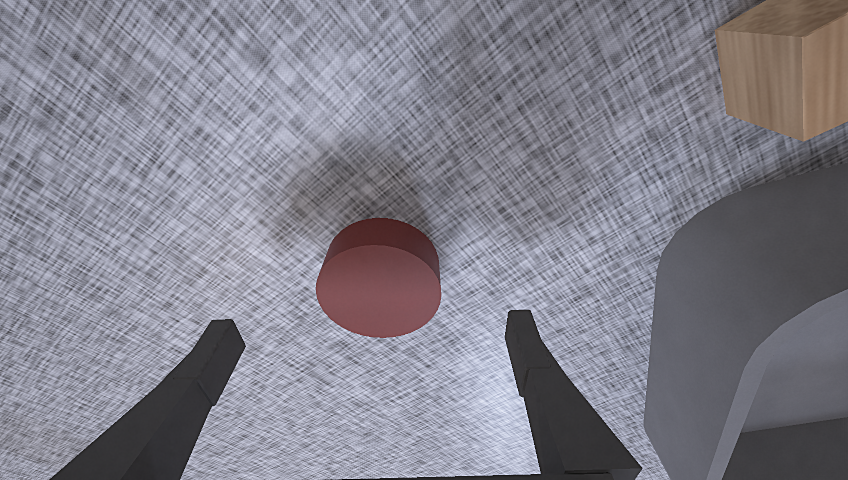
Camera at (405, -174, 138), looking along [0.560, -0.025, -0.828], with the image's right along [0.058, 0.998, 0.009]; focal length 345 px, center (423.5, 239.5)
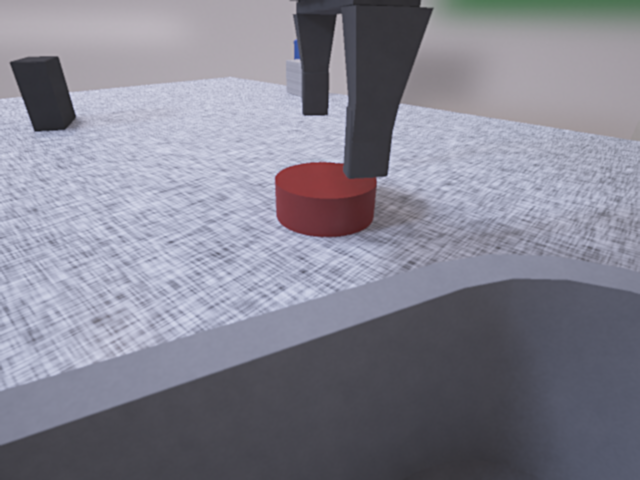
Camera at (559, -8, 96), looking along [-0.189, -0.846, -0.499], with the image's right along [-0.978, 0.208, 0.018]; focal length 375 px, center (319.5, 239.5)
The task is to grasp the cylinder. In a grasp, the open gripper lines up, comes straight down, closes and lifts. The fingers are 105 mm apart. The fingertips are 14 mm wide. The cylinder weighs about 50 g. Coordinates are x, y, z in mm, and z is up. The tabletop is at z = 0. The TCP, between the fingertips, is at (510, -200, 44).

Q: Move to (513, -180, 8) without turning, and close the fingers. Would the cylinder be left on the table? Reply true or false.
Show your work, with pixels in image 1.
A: Open fingertips: (315, 276) and (531, 269)
Their height above the table: 8 mm
Way in: clear.
The fingers overlap it by 14 mm from their tips.
Width at the pads: 56 mm
Once gripped, the pads press on it head-on.
Weight: about 50 g
Center of mass: (381, 280), 1 mm horizontally from the middle of where it's gripped
The pads can hold that.
Answer: false

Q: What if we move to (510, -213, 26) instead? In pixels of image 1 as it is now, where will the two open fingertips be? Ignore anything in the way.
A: (229, 302) and (467, 294)

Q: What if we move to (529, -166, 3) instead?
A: (350, 293) and (551, 287)
